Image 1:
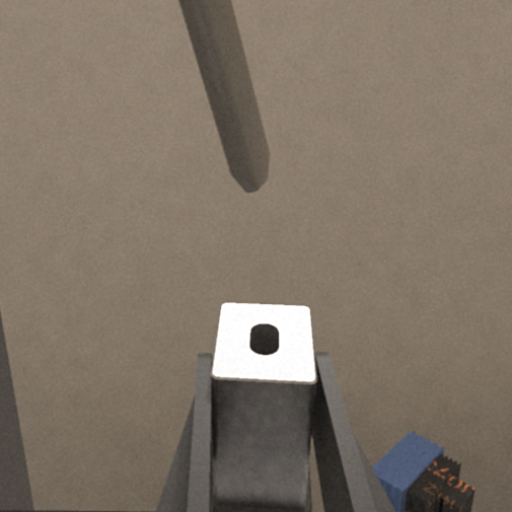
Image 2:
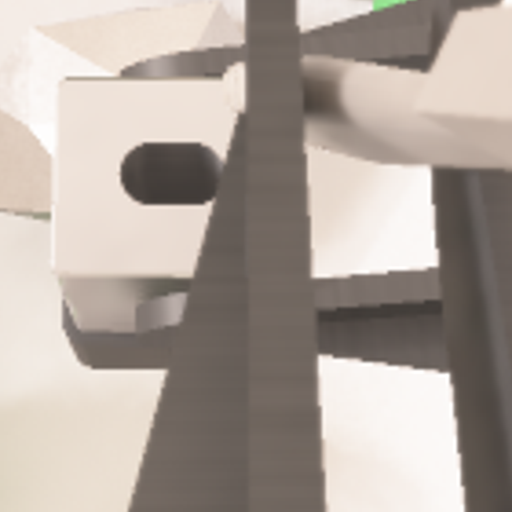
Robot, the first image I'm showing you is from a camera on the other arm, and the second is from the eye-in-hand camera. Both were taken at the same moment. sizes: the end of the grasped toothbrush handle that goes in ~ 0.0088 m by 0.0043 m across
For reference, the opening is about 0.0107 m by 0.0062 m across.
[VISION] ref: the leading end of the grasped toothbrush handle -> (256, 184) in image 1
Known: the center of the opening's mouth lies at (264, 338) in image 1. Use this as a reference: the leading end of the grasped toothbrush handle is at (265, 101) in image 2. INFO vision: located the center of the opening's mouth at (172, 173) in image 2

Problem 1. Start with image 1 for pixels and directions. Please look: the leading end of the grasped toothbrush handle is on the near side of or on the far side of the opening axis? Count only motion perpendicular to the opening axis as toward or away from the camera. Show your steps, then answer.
Image 1: leading end at (256, 184), opening at (264, 338)
Image 2: leading end at (265, 101), opening at (172, 173)
Let g be the gap along the axis, d the offset away from image 1's camera, and s the offset to the right in image 1
s ≈ -2.2 mm
In image 1 it looks 24.2 mm out along the axis: 0.78 g + 0.62 d + 0.01 s = 24.2
In image 2 it looks 8.6 mm across the axis (right is positive): -0.99 d + 0.11 s = 8.6
Solving: g = 38.2 mm, d = -8.9 mm
Answer: near side
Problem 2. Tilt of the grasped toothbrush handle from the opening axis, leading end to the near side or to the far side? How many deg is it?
5° to the far side
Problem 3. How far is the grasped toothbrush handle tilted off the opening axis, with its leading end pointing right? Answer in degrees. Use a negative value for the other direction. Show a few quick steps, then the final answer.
Leading end at (256, 184)
20 mm back along its center line: (223, 63)
If it were straight, that would be at (259, 55)
The difference has a component of 35.5 px left
At about 7.0 px/mm, that's 35.5 / 7.0 = 5.1 mm
Its tail end leans asin(5.1 / 20) = 15° that way, so its leading end points right
Answer: 15
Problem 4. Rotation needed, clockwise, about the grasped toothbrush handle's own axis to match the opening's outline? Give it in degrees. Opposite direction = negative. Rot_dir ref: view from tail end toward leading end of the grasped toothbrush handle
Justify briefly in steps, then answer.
Across its leading end, its midline runs from (249, 183) to (263, 184)
Matched to the opening, that would run from (248, 185) to (264, 182)
So it's rolled about 27° clockwise
Answer: -27
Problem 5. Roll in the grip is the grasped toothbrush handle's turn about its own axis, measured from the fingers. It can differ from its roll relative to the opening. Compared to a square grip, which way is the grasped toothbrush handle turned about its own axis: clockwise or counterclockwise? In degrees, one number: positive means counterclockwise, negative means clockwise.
-28
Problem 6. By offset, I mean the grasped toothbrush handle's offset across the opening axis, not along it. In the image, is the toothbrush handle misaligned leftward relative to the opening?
Yes
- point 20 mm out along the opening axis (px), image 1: (267, 254)
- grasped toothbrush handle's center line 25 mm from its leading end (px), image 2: (302, 104)
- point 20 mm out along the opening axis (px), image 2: (166, 126)
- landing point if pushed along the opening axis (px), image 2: (260, 195)
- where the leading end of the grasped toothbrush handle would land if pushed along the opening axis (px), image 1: (252, 367)
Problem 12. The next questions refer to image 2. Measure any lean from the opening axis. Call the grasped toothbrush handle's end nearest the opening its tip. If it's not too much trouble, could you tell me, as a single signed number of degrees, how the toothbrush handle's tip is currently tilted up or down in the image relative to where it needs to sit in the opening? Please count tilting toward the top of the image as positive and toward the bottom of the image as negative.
+15°
